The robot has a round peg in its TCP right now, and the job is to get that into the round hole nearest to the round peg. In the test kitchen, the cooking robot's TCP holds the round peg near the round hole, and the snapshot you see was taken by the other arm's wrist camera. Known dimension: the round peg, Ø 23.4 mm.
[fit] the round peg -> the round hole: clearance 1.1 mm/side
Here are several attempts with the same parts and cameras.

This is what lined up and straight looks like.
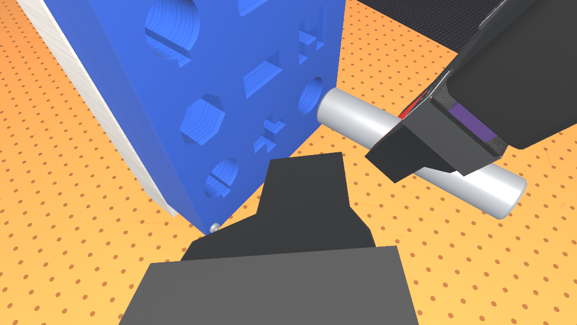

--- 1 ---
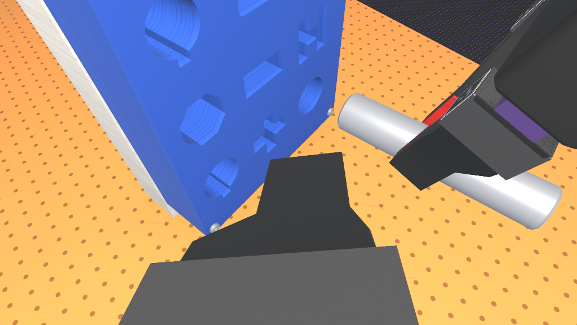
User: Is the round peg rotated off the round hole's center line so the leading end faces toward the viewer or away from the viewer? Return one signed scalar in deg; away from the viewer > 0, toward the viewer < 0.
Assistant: 1.7
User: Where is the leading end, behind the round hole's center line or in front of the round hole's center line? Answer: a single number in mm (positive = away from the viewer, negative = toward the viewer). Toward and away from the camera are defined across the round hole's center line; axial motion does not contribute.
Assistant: 1.4
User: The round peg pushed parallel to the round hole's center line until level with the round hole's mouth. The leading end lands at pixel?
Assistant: (313, 93)
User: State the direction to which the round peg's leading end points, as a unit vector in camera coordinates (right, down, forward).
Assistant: [-0.77, -0.48, 0.42]

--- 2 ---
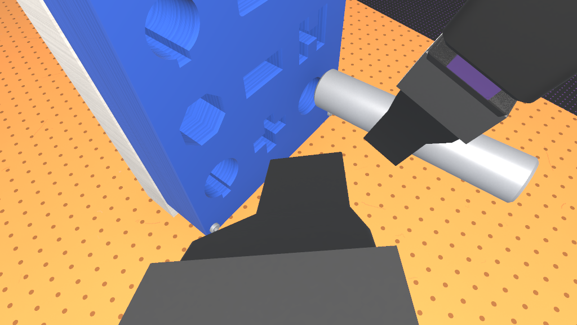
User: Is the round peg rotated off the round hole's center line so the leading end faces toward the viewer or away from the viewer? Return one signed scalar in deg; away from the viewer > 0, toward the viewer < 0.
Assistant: 1.9
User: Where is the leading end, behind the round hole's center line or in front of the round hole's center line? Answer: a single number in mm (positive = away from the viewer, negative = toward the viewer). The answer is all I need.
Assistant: -8.9
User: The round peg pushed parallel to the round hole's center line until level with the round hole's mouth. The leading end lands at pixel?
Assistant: (311, 80)
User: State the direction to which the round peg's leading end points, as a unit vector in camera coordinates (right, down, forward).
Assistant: [-0.77, -0.48, 0.42]

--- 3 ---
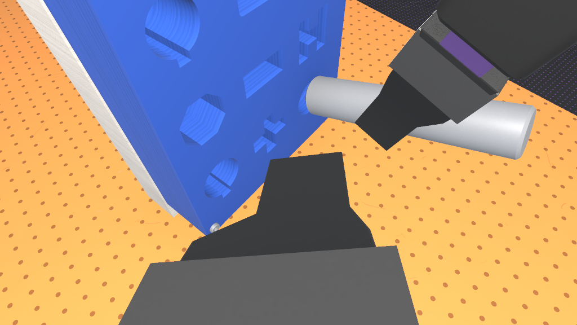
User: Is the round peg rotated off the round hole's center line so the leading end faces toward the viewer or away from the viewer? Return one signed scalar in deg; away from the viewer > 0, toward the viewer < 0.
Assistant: 12.2
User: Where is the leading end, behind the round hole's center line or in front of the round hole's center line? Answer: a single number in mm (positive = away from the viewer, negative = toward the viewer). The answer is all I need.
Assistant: -2.6
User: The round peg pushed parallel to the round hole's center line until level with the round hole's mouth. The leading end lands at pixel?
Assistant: (310, 92)
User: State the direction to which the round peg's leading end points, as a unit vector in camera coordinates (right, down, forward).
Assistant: [-0.75, -0.26, 0.60]

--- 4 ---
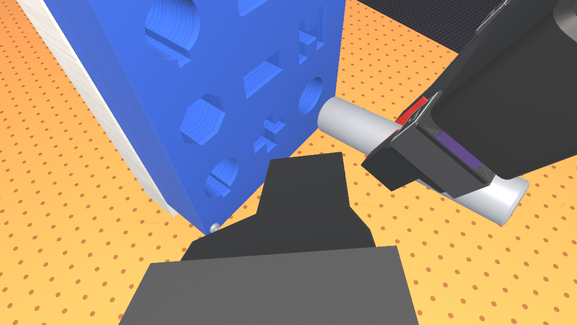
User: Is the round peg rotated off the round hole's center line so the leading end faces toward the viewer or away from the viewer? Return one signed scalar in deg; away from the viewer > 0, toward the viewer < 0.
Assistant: 10.7
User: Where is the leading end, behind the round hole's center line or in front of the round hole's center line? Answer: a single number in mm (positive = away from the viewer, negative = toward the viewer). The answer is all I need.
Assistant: 5.8
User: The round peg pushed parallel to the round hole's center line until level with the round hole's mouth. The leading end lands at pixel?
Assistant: (310, 104)
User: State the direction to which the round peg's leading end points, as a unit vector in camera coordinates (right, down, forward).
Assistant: [-0.70, -0.45, 0.55]

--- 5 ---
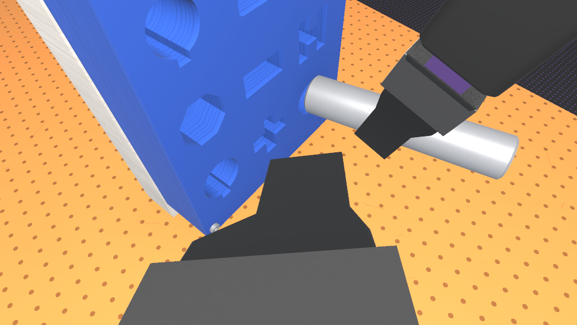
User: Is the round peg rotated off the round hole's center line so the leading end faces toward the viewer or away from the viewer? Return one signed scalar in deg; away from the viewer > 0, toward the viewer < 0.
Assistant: -3.2
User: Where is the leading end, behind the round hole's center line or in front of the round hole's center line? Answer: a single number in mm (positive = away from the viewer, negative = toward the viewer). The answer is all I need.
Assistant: -3.4
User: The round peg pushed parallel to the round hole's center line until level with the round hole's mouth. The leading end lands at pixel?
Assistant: (310, 92)
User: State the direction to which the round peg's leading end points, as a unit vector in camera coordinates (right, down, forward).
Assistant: [-0.86, -0.37, 0.36]

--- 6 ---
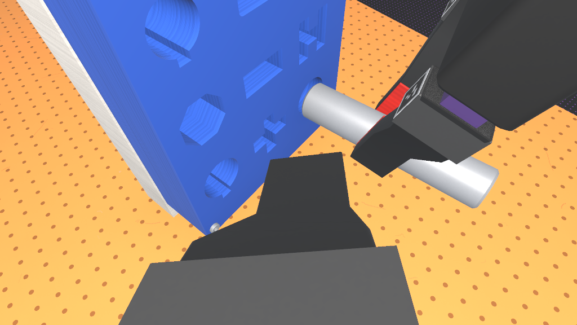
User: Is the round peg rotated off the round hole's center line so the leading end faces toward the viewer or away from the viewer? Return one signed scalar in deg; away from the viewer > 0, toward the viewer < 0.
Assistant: 0.0
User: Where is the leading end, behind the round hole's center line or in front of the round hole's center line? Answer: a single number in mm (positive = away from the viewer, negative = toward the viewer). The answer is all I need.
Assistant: 3.0
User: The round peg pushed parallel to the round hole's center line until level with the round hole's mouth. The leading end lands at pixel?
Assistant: (311, 99)
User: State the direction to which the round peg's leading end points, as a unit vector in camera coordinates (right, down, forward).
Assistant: [-0.78, -0.49, 0.39]

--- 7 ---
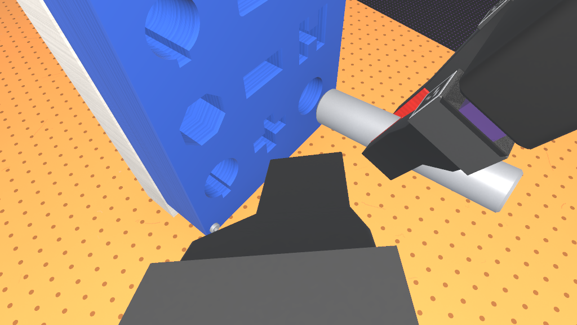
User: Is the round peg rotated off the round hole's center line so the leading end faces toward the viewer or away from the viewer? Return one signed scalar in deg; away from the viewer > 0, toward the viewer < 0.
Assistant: 7.4
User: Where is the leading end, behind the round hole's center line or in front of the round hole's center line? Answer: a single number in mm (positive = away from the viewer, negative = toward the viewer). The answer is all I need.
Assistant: 7.5
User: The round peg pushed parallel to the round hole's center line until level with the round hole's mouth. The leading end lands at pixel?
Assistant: (314, 99)
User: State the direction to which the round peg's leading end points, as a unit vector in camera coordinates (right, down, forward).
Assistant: [-0.73, -0.45, 0.51]
